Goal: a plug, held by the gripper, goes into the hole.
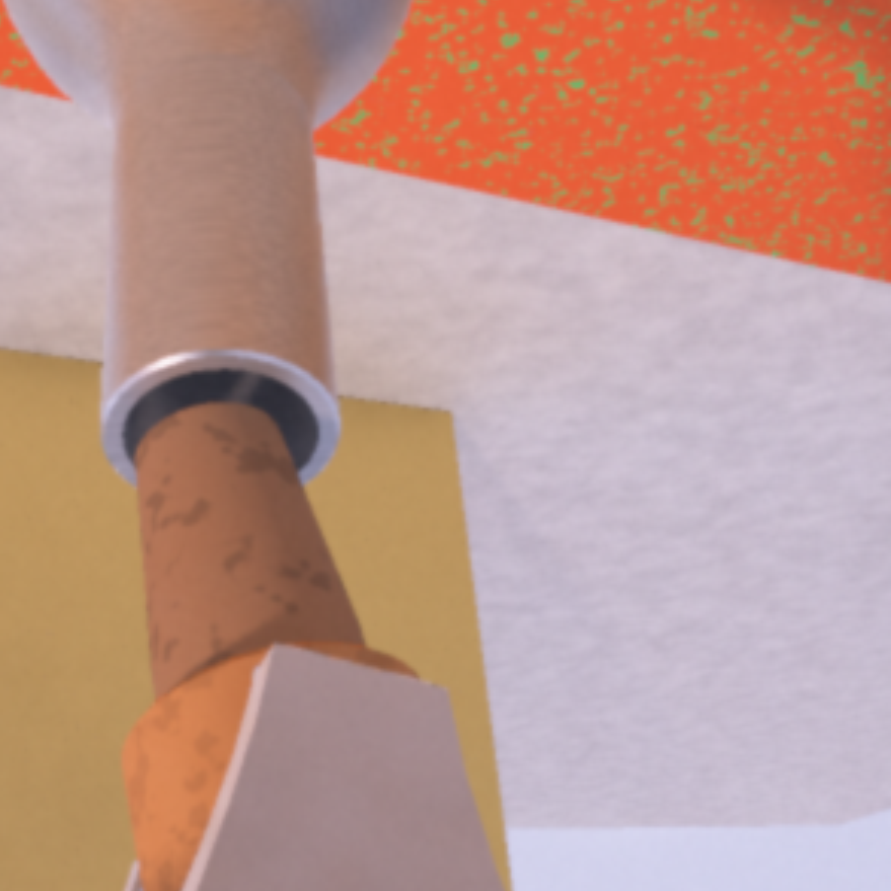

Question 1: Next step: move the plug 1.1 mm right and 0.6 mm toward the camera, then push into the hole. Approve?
No. Tilt the plug's rear end 10° left, pivoting on its tip. Then make that move, and slide it straight in.

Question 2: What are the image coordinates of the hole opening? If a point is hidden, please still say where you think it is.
x=221, y=437

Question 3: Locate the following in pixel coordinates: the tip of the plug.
x=209, y=452

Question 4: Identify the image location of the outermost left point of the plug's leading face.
x=135, y=463

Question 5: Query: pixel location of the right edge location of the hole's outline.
x=319, y=434

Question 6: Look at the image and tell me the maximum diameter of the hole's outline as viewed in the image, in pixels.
197 px

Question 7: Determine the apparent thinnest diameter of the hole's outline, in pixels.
130 px

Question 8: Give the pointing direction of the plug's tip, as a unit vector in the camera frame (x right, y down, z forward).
[-0.27, -0.74, 0.62]

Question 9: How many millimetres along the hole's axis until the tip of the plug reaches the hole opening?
1.3 mm

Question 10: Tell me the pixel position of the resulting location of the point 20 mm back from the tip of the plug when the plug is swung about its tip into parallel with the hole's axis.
x=212, y=633

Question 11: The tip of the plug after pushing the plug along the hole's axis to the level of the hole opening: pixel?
x=209, y=441
